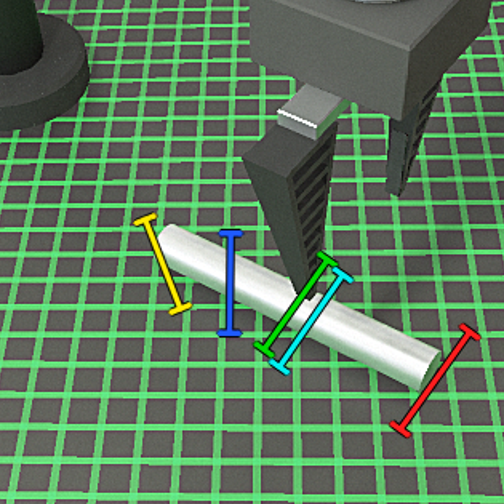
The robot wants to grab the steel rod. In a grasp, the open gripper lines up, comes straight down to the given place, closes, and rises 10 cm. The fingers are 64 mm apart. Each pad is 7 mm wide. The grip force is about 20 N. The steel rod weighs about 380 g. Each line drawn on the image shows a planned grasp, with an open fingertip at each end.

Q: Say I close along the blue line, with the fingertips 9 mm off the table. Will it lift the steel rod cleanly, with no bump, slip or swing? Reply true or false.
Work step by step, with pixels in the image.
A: Open fingertips: (229, 333) and (230, 233)
Way in: clear.
The fingers overlap it by 11 mm from their tips.
Width at the pads: 28 mm
Once gripped, the pads press on it about 25° from head-on.
Weight: about 380 g
Center of mass: (290, 303), 35 mm horizontally from the middle of where it's gripped
That's more twist than the pads can resist.
Answer: false
